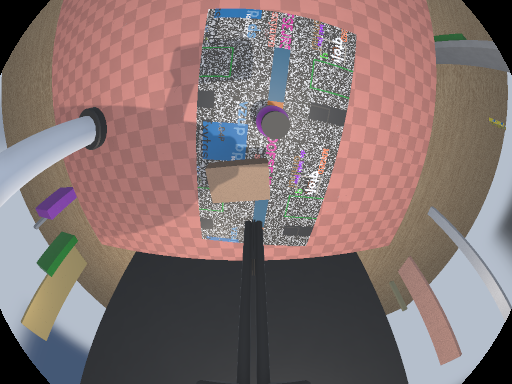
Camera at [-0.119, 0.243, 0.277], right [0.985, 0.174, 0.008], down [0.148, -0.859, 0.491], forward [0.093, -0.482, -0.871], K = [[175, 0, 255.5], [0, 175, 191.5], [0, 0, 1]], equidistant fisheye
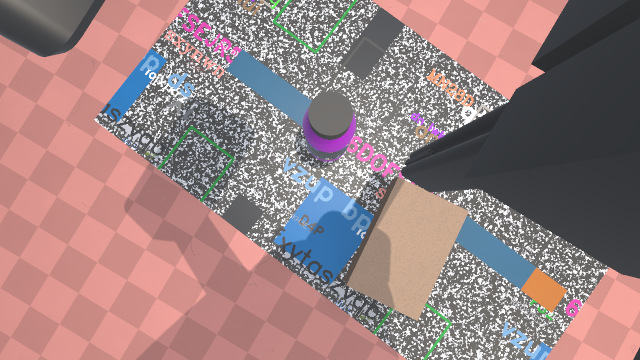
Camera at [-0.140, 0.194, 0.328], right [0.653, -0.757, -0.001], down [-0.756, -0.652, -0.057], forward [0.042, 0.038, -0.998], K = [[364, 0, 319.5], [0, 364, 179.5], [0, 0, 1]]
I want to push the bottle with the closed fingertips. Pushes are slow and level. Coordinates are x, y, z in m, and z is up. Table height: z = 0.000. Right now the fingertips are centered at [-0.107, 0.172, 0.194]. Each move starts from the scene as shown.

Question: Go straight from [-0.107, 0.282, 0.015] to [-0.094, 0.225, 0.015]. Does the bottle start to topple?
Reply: No

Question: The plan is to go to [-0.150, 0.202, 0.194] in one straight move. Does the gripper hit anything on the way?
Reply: No.

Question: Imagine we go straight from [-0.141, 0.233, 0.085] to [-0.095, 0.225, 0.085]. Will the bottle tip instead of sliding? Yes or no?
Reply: Yes

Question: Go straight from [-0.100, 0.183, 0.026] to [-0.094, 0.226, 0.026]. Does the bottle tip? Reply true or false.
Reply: false
